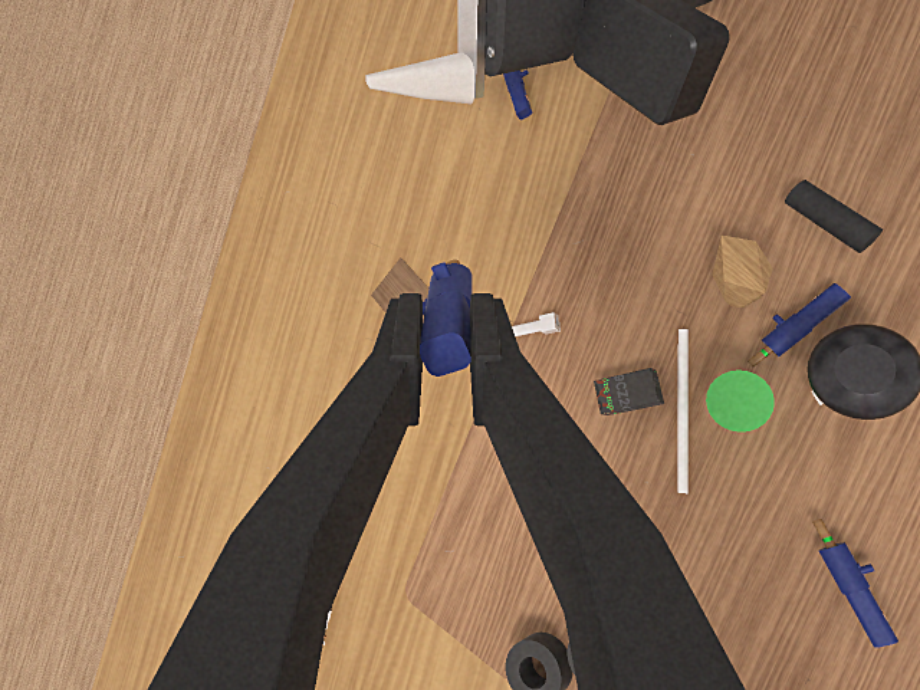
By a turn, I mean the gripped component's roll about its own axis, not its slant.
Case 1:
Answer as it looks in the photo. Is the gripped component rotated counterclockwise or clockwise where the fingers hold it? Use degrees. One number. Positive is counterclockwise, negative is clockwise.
+22
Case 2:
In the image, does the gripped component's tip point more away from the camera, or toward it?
away
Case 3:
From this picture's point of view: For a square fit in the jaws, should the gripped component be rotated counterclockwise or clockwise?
clockwise
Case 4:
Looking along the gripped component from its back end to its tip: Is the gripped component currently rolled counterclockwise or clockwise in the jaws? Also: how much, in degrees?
counterclockwise, 22°
